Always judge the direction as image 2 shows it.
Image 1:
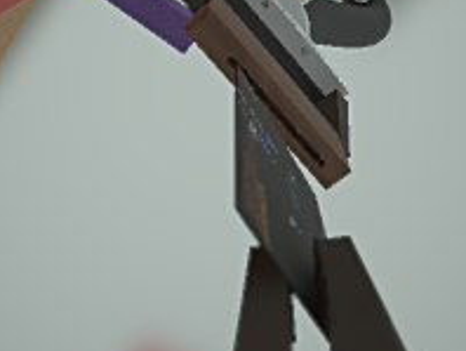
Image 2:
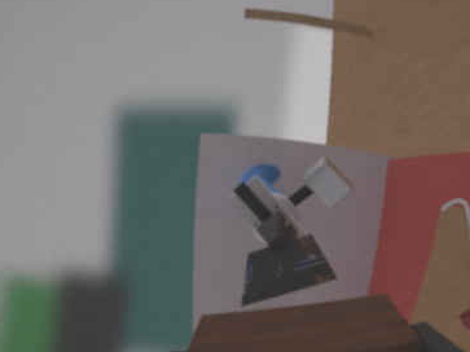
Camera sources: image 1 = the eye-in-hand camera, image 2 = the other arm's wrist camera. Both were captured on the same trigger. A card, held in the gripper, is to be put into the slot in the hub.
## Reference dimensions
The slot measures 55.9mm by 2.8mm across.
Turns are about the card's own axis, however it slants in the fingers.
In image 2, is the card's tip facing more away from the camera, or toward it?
toward
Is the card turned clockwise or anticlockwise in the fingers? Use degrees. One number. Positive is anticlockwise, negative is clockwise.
-23
